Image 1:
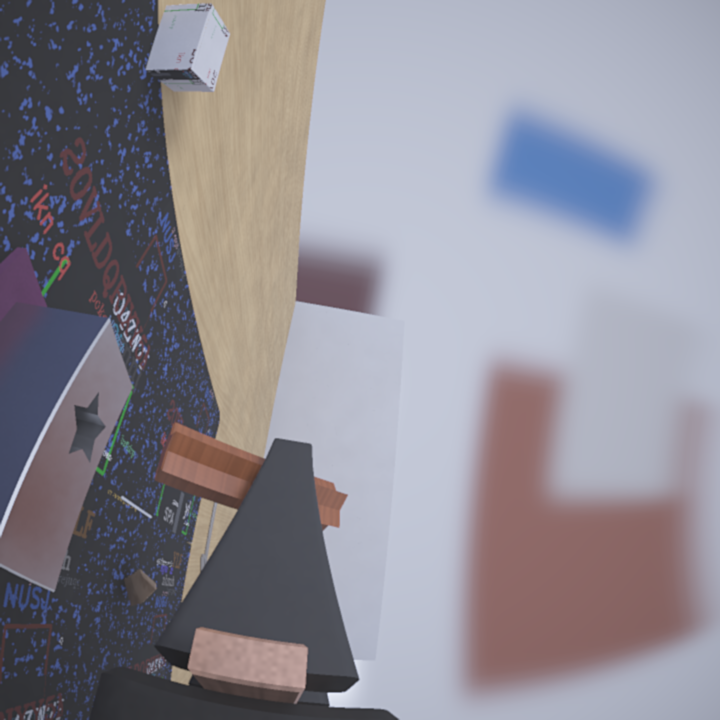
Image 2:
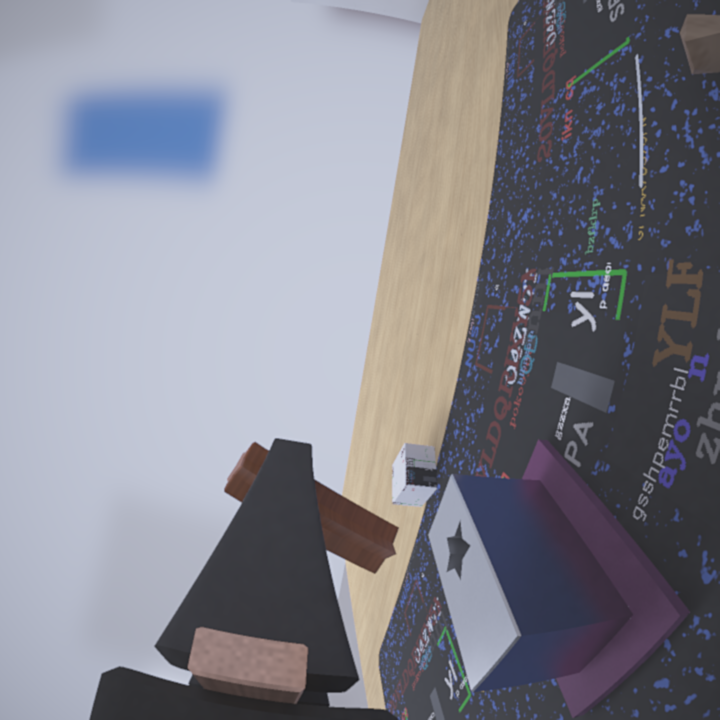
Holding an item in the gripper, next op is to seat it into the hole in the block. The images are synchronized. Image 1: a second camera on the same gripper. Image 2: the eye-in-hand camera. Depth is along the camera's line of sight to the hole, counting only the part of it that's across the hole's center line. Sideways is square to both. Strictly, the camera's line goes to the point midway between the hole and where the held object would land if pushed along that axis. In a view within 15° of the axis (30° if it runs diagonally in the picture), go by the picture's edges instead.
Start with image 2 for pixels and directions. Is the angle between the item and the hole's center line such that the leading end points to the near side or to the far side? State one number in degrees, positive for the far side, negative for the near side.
18

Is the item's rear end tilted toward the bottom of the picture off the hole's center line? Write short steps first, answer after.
Leading end at [384, 549]
50 mm back along its center line: [239, 467]
If it were straight, that would be at [219, 526]
The difference has a component of 58.6 px toward the top of the picture
At about 3.45 px/mm, that's 58.6 / 3.45 = 17.0 mm
Its rear end leans asin(17.0 / 50) = 20° that way, so its leading end points toward the bottom of the picture
=> No

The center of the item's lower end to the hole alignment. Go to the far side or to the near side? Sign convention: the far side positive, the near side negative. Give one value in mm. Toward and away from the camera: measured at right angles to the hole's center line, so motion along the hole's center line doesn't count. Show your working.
Image 2: leading end at [384, 549], hole at [456, 551]
Image 1: leading end at [164, 450], hole at [87, 428]
Let g be the gap along the axis, d the offset away from image 2's camera, and s the offset downward in image 2
s ≈ 0.8 mm
In image 2 it looks 21.8 mm out along the axis: 0.92 g + 0.39 d = 21.8
In image 1 it looks 0.6 mm across the axis (down is positive): -0.95 d + 0.32 s = 0.6
Solving: g = 23.8 mm, d = -0.4 mm
=> 0.4

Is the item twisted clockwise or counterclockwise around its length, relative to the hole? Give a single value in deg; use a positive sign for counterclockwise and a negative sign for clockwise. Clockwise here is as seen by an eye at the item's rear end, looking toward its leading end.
-14
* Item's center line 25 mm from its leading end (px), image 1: [252, 483]
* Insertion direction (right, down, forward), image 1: [-0.98, -0.17, -0.10]
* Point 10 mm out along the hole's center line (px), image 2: [427, 550]
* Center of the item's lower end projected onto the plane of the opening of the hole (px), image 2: [456, 553]
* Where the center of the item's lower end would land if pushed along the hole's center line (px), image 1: [86, 430]

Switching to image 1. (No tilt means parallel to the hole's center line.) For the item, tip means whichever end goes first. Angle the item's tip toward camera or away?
away

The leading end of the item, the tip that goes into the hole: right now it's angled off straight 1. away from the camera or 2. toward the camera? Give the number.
2
